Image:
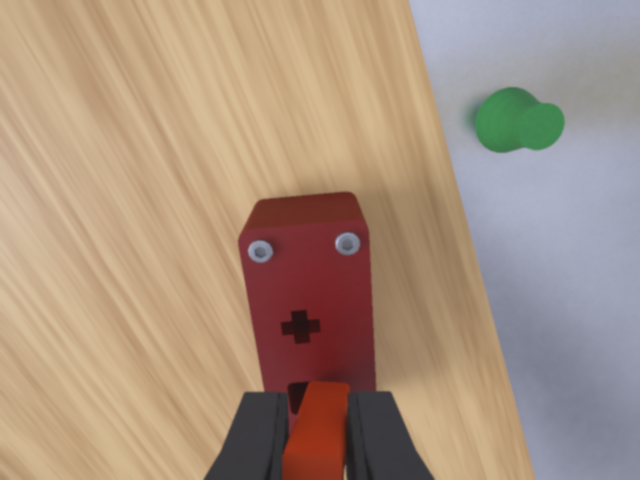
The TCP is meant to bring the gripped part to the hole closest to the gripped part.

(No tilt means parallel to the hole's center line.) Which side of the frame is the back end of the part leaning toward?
Left

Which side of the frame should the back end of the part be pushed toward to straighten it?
Right

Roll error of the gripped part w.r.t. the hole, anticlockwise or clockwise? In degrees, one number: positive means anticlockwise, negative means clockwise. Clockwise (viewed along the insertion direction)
-5

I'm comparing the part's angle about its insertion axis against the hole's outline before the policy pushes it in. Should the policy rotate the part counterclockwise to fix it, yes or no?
Yes.

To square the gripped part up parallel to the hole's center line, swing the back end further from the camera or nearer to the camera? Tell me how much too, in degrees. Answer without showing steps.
Further, 20°

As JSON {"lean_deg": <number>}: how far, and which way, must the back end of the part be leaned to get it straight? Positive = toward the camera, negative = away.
{"lean_deg": -20}

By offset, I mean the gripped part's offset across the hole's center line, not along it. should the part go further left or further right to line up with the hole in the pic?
further left

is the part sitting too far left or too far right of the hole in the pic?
too far right

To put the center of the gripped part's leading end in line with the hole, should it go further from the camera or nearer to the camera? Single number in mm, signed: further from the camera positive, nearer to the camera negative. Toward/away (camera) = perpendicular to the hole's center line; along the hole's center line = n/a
2.1
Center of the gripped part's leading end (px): x=328, y=402
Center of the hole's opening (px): x=309, y=398
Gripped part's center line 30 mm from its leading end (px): x=315, y=465
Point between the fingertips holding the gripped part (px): x=317, y=428
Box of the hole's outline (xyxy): [286, 379, 331, 415]
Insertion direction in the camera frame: [-0.01, -0.37, 0.93]
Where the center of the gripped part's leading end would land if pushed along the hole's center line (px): x=328, y=391
